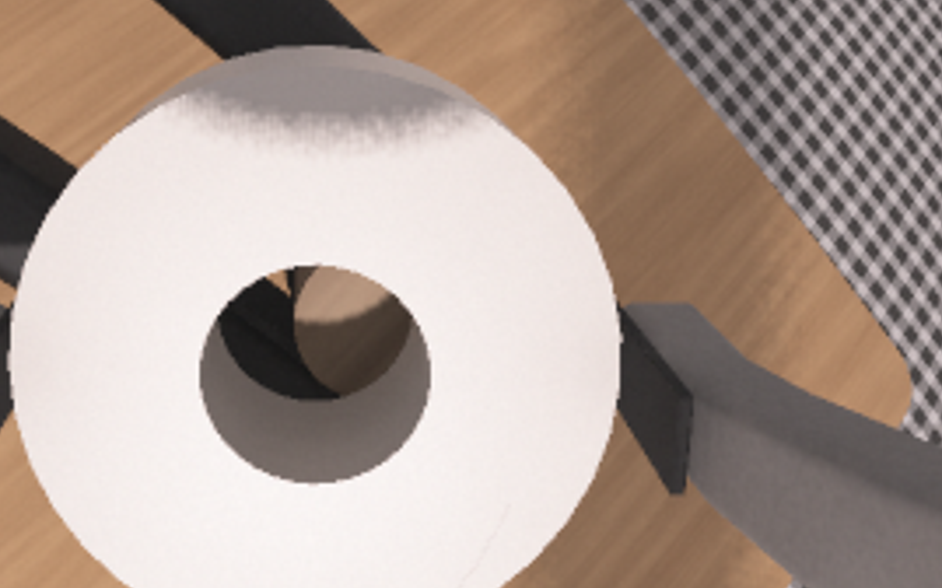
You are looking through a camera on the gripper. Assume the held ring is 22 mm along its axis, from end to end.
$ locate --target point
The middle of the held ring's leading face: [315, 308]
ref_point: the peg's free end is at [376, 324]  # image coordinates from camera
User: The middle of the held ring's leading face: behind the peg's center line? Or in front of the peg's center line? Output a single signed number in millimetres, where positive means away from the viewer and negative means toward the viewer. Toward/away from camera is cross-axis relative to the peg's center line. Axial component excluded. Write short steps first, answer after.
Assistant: Leading end at [315, 308], peg at [376, 324]
Gap along the axis ≈ 0.8 mm
Pushed straight on, it lands at [315, 306]
Its miss has a component of 22.4 px toward the viewer
Scale that way ≈ 9.37 px/mm
Offset = 22.4 / 9.37 = 2.4 mm
=> -2.4

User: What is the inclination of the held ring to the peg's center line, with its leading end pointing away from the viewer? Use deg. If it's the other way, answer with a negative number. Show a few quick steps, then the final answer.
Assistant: If it were straight, the held ring would be seen about 16° from end-on
It's seen about 16° from end-on
Its back end leans 16 - 16 = 0°
=> 0

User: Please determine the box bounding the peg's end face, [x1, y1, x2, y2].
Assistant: [294, 244, 457, 401]

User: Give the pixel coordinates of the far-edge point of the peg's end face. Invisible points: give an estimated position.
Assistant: [382, 401]

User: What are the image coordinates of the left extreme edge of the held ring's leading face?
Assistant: [57, 328]

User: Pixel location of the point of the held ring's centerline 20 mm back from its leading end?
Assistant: [315, 371]

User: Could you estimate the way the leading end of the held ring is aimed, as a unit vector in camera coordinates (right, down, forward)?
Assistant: [0.00, -0.23, 0.97]

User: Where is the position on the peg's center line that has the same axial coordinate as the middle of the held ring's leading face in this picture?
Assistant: [376, 326]

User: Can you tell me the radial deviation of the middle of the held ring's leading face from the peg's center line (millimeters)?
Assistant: 6.6 mm
